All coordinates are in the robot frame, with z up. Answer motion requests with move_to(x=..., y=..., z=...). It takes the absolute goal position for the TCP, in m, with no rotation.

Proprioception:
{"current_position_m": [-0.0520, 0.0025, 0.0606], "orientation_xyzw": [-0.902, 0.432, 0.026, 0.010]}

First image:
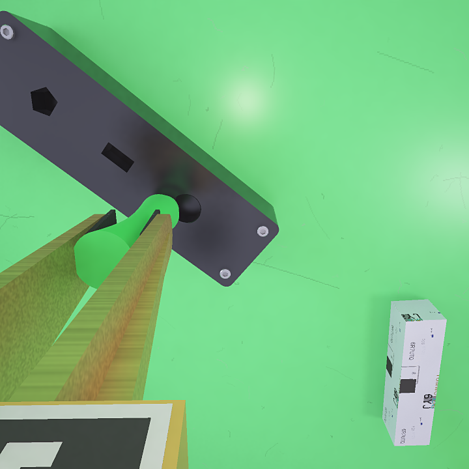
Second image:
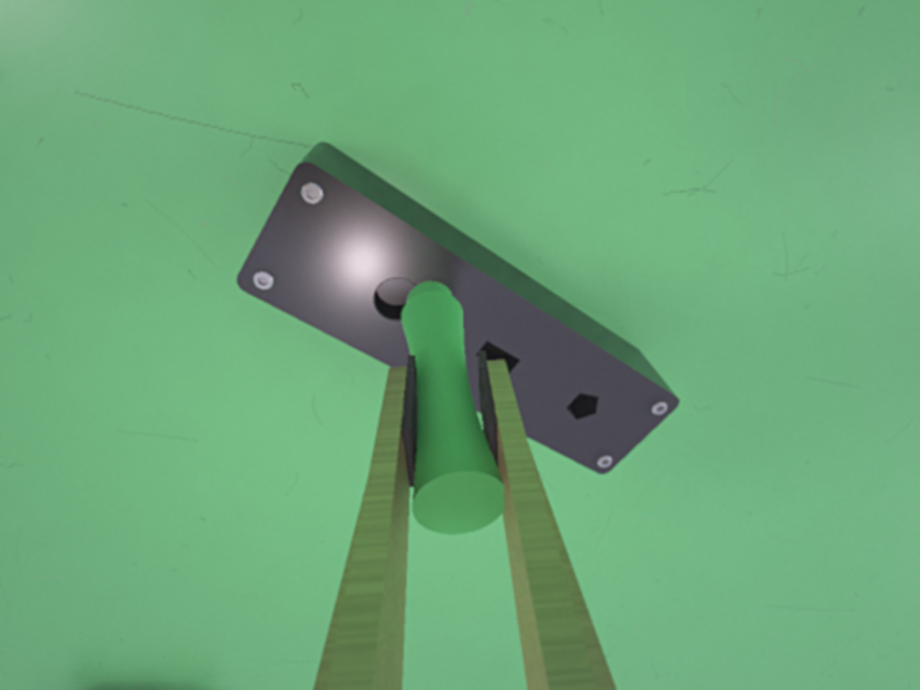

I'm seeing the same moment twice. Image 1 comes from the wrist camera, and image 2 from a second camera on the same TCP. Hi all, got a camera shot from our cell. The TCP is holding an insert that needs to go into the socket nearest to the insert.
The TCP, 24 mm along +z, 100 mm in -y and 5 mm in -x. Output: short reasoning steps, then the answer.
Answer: Now at [-0.0520, 0.0025, 0.0606]
Move by [-0.0050, -0.1000, 0.0240]
x: -0.0520 - 0.0050 = -0.0570
y: 0.0025 - 0.1000 = -0.0975
z: 0.0606 + 0.0240 = 0.0846
Answer: move_to(x=-0.0570, y=-0.0975, z=0.0846)
